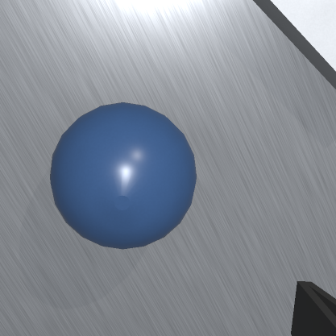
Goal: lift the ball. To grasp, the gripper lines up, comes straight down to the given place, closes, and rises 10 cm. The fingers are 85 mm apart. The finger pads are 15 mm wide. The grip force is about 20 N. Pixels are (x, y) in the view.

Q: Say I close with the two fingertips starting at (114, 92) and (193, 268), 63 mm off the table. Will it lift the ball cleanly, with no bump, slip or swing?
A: No
